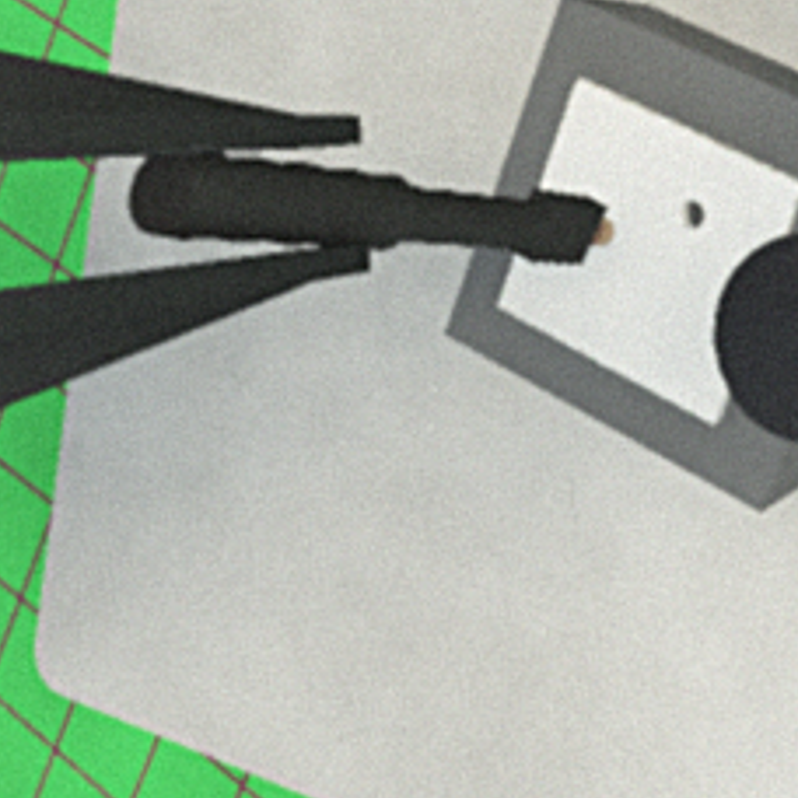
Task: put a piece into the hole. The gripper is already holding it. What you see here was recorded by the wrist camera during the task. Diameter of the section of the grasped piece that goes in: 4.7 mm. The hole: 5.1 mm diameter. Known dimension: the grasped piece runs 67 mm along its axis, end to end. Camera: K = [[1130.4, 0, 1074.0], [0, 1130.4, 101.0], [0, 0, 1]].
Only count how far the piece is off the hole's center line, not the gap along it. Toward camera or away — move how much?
3.5 mm toward the camera.

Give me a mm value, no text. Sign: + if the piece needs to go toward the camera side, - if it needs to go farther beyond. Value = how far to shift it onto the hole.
3.5

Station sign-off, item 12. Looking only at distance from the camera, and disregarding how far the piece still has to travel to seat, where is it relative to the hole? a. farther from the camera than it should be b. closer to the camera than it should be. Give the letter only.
a

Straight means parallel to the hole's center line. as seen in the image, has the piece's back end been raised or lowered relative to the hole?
it's been raised.

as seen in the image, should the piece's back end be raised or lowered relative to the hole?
it should be lowered.

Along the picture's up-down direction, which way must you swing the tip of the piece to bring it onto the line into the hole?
Upward
